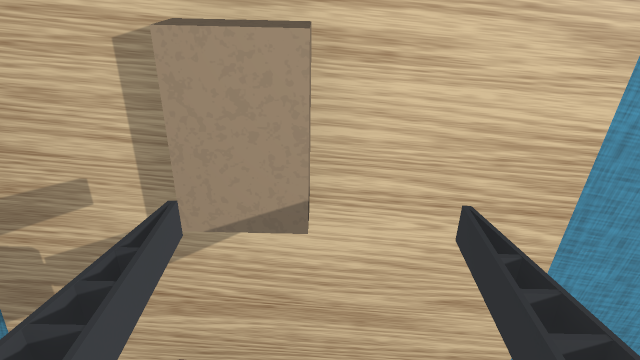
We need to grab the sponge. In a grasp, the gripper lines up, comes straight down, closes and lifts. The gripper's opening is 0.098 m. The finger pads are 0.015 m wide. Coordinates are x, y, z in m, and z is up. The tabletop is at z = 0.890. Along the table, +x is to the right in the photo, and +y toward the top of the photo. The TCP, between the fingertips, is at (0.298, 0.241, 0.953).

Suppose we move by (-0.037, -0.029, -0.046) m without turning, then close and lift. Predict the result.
It's held firmly, and lifts cleanly.

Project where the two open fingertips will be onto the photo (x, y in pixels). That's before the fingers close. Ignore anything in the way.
(143, 218) and (345, 222)

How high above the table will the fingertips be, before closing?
0.017 m
